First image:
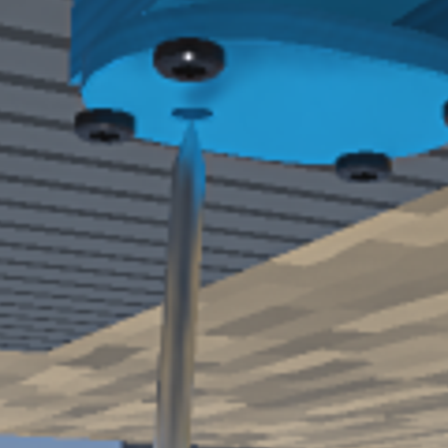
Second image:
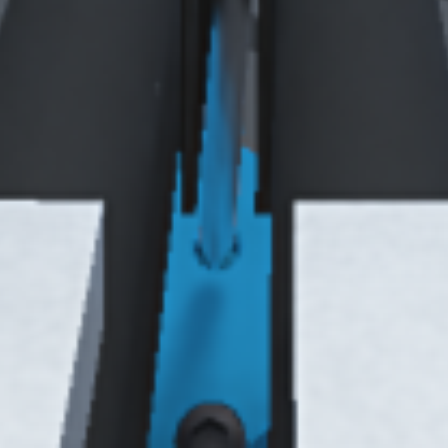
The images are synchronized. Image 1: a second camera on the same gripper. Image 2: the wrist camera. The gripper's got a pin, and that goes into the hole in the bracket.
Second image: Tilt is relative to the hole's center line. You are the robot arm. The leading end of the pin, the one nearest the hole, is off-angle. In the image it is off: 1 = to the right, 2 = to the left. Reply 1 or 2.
2

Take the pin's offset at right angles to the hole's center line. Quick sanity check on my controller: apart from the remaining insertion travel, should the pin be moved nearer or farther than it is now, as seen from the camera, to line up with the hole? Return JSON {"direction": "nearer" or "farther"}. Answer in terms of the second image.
{"direction": "farther"}

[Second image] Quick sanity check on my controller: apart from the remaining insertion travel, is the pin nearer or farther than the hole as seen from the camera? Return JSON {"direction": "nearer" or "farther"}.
{"direction": "nearer"}

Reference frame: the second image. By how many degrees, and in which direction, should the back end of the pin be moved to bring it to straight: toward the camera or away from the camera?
2°, toward the camera

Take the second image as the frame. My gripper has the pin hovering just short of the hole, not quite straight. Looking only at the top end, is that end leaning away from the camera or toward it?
Away from the camera.

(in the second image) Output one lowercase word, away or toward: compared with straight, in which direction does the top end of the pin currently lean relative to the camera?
away
